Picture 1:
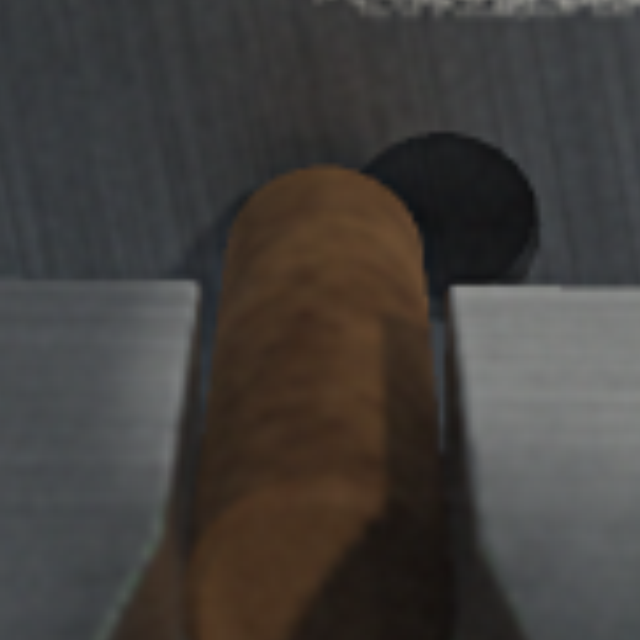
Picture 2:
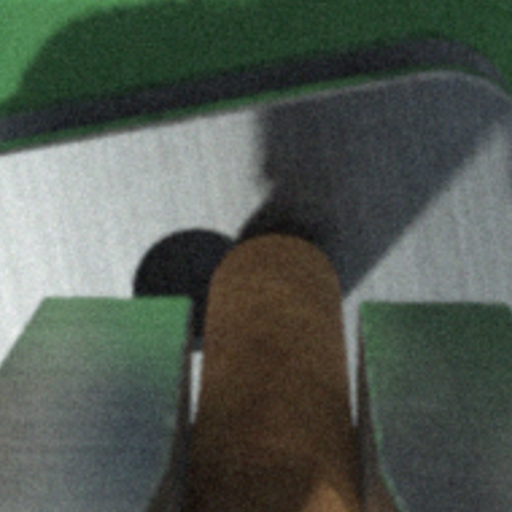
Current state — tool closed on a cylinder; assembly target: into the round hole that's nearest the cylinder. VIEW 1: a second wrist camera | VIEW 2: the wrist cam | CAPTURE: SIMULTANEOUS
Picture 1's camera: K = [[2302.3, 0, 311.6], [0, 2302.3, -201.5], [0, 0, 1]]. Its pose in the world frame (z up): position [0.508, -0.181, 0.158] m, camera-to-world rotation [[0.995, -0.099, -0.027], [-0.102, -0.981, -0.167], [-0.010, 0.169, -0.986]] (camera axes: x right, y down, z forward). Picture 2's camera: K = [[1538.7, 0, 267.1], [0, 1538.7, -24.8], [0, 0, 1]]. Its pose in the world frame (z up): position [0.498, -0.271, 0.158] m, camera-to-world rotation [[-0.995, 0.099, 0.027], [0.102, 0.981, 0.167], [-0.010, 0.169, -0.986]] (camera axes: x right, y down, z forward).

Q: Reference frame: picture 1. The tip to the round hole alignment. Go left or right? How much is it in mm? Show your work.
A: Tip at (324, 256), round hole at (441, 227)
Gap along the axis ≈ 2.6 mm
Pushed straight in, it lands at (324, 239)
Its miss has a component of 117.7 px left
Scale that way ≈ 18.39 px/mm
Offset = 117.7 / 18.39 = 6.4 mm
Answer: Right, 6.4 mm
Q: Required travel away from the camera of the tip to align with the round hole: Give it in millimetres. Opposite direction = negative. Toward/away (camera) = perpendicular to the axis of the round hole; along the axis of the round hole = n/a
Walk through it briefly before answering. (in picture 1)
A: Picture 1: tip at (324, 256), round hole at (441, 227)
Picture 2: tip at (275, 294), round hole at (197, 291)
Let g be the gap along the axis, d the offset away from picture 1's camera, and s the offset to the right in picture 1
s ≈ -6.4 mm
In picture 1 it looks 0.8 mm out along the axis: 0.35 g + 0.93 d + 0.07 s = 0.8
In picture 2 it looks -0.6 mm out along the axis: 0.37 g - 0.91 d + 0.19 s = -0.6
Solving: g = 2.6 mm, d = 0.4 mm
Answer: -0.4
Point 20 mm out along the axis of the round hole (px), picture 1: (461, 381)
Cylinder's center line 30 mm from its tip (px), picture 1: (320, 527)
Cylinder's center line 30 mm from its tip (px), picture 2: (273, 479)
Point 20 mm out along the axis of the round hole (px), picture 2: (181, 398)
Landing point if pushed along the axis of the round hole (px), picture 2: (275, 283)
